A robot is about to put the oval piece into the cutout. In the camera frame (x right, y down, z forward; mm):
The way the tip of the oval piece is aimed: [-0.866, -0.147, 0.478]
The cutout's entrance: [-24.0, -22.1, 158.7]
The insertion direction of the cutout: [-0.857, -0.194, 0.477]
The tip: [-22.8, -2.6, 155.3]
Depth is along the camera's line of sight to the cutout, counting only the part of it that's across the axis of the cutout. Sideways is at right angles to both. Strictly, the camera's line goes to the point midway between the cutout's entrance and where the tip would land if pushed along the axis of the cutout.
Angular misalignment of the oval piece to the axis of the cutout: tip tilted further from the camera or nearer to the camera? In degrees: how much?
0.1° nearer
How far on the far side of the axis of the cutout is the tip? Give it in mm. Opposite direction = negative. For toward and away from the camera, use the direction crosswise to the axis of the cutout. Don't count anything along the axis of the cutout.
-1
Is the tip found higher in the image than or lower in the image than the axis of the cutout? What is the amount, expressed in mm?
19 mm lower
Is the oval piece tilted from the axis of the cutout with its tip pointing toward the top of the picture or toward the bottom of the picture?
down
